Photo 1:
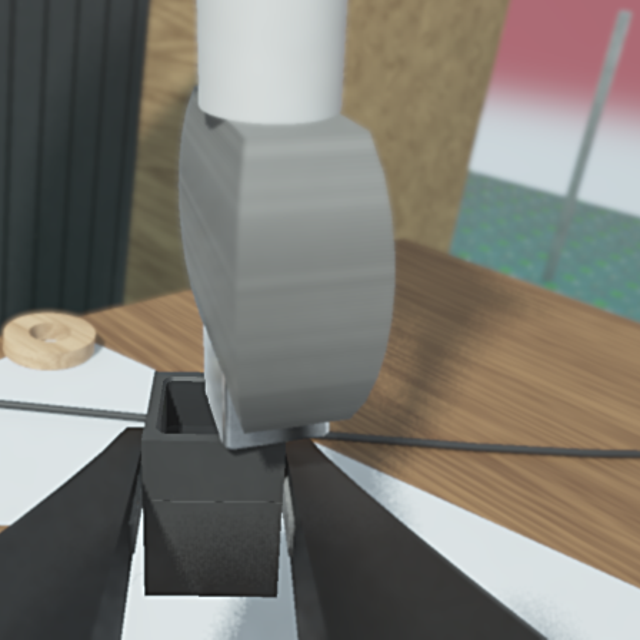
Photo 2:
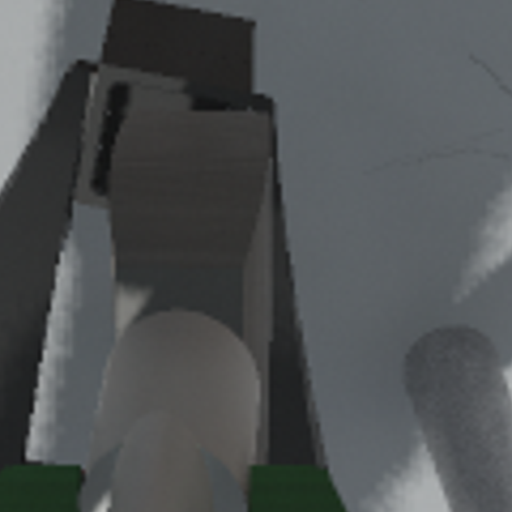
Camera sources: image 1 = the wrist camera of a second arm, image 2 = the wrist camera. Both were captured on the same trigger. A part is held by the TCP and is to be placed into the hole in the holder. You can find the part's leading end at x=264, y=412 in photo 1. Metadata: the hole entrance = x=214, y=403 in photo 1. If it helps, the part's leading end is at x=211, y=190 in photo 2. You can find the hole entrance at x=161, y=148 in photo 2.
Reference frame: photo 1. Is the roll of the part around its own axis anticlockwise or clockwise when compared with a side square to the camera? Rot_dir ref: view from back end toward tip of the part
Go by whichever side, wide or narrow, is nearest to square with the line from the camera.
anticlockwise
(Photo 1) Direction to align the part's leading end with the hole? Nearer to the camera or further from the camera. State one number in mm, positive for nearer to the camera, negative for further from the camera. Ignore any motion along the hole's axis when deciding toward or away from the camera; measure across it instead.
-3.3
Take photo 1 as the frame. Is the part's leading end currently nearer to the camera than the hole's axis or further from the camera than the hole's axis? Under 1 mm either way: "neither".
nearer
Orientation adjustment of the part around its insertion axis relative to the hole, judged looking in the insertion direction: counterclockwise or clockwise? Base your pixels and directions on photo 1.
clockwise
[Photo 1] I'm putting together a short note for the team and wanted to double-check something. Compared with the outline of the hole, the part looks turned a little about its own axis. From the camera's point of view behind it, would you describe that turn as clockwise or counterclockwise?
Counterclockwise
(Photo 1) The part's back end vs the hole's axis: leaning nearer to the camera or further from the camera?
nearer
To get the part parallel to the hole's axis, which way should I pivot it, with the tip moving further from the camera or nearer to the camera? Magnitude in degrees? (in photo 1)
nearer, 4 degrees
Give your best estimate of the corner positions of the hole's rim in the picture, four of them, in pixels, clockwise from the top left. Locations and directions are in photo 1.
x=166, y=377, x=263, y=379, x=269, y=433, x=158, y=431
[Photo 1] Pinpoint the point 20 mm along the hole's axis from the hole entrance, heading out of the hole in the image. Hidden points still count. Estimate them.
x=217, y=262
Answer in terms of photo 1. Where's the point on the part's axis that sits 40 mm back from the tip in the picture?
x=269, y=100
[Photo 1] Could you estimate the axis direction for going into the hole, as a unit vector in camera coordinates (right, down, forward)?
[-0.02, 0.95, 0.32]
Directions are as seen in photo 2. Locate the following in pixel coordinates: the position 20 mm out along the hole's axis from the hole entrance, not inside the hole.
x=151, y=227
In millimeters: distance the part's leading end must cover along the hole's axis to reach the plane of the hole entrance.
1.0 mm
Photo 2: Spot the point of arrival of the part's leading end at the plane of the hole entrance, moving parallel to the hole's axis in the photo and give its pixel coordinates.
x=211, y=186
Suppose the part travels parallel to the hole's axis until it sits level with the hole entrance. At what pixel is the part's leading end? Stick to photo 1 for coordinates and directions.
x=264, y=418
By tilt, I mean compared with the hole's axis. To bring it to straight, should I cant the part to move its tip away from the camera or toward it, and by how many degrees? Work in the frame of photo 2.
Tip away from the camera, 4°
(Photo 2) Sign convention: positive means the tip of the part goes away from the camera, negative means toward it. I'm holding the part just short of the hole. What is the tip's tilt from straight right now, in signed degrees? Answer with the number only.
-4
